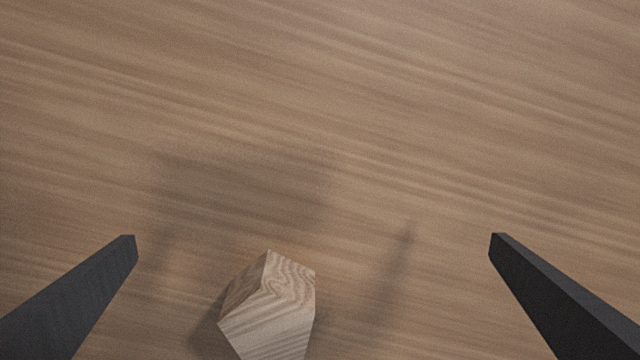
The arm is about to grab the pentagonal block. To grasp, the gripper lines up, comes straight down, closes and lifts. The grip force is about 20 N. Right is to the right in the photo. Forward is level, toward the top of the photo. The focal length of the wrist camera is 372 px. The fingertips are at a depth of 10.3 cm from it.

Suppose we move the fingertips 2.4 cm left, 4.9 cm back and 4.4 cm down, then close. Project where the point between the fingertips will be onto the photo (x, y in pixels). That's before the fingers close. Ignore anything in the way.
(259, 292)

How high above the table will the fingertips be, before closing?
0.8 cm

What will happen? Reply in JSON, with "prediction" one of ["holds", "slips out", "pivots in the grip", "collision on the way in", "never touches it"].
{"prediction": "holds"}
